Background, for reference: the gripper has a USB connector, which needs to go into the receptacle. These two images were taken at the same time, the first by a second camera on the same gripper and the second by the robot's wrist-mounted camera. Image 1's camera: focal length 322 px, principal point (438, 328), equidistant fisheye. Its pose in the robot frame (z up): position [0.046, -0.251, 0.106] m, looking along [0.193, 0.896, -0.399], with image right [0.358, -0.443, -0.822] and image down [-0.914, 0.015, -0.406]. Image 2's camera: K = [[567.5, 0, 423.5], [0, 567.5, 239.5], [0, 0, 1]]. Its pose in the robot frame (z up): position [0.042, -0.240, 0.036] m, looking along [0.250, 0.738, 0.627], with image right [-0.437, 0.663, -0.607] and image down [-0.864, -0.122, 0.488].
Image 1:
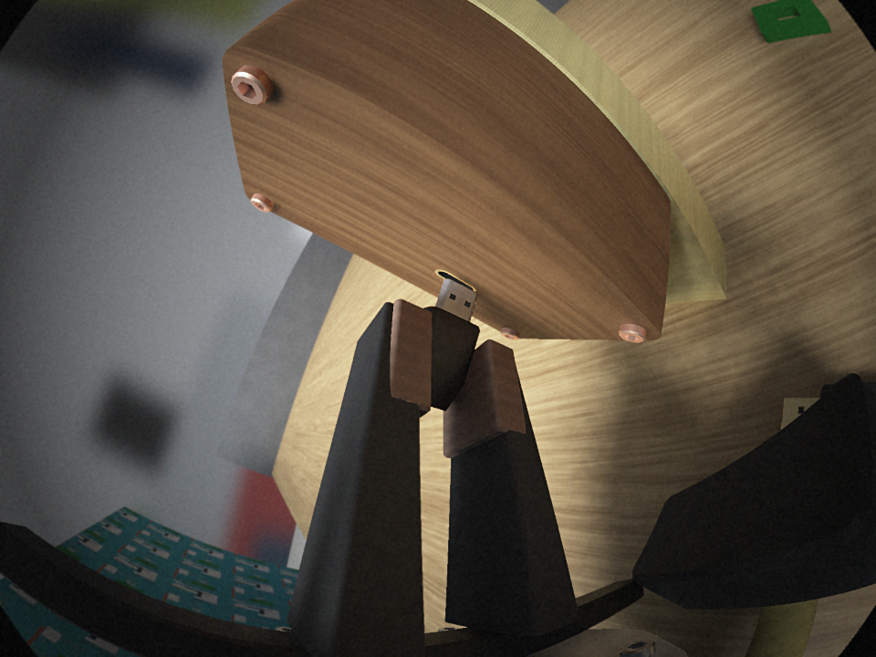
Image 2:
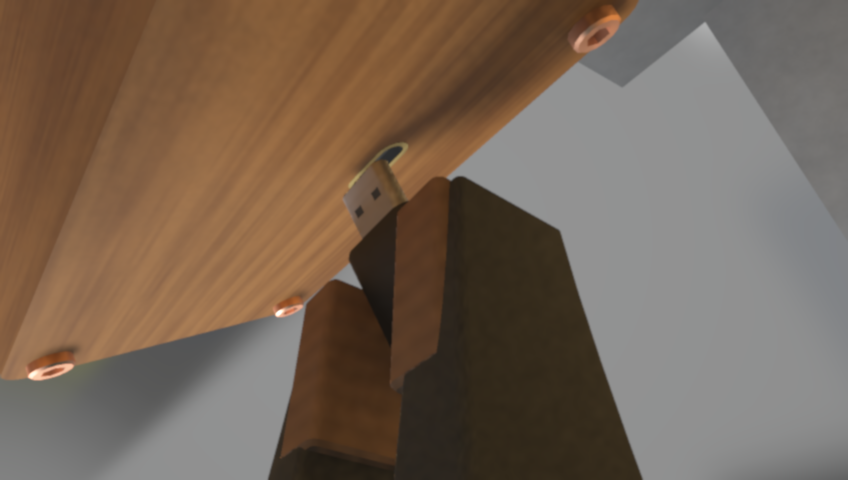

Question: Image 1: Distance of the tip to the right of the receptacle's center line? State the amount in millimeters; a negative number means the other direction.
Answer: 1.6
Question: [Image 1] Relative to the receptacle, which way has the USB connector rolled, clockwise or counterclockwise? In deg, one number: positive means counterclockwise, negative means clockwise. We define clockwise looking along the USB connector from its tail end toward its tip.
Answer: 0
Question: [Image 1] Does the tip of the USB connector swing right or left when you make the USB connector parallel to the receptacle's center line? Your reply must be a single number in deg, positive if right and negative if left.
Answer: 3
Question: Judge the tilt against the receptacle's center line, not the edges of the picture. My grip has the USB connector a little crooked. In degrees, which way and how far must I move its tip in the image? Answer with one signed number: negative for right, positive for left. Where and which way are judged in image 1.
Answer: -3°
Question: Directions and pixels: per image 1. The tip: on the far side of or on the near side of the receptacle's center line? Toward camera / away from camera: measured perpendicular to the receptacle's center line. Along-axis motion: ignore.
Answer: near side
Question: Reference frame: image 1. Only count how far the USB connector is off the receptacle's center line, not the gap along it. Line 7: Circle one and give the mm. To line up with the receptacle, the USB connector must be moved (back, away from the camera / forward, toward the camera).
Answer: Back, away from the camera, 3.1 mm
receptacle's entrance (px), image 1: (455, 281)
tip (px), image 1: (461, 286)
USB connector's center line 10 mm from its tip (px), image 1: (447, 331)
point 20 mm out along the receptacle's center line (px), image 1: (422, 367)
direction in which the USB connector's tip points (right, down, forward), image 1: [0.30, -0.93, 0.20]
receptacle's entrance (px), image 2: (377, 167)
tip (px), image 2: (363, 179)
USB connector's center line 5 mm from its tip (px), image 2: (381, 214)
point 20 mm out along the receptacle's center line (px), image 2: (449, 310)
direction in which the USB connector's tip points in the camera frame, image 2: [-0.45, -0.84, 0.30]
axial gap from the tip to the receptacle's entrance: 1.8 mm
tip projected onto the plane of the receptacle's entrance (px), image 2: (357, 167)
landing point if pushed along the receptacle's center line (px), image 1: (464, 279)
